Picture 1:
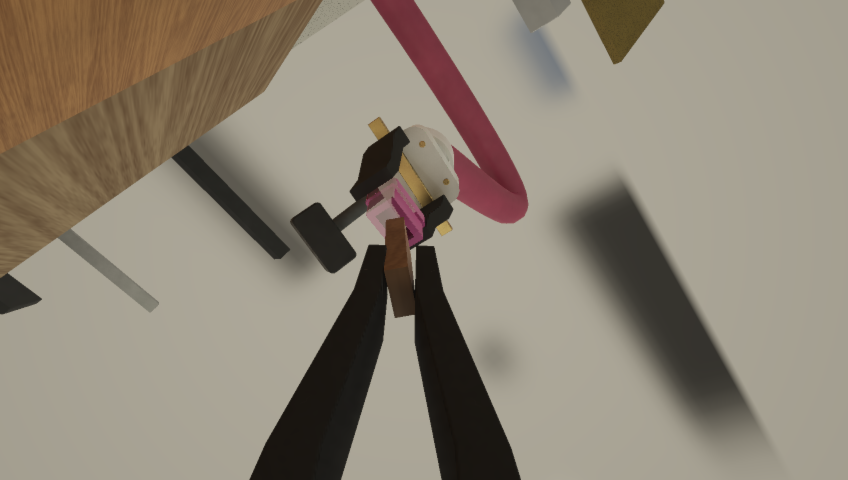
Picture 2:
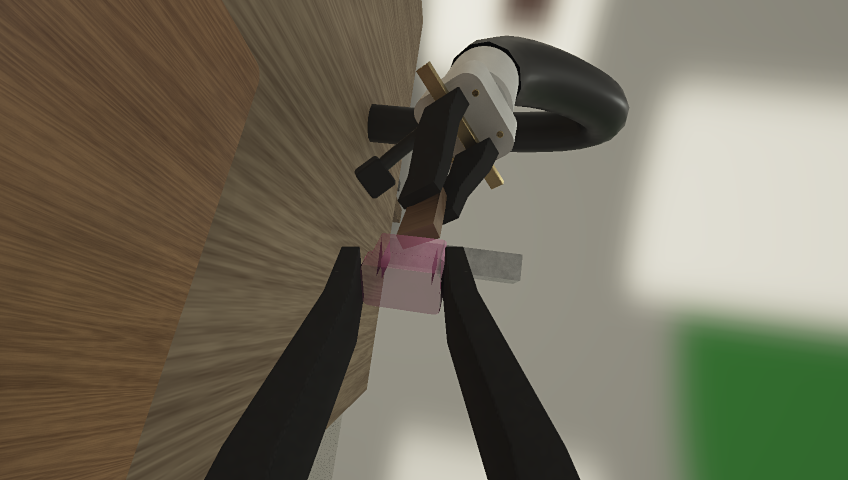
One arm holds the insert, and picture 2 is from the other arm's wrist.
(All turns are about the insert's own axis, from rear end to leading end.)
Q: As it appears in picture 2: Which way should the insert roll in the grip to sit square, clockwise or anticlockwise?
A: anticlockwise
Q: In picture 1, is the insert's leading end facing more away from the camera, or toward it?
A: away
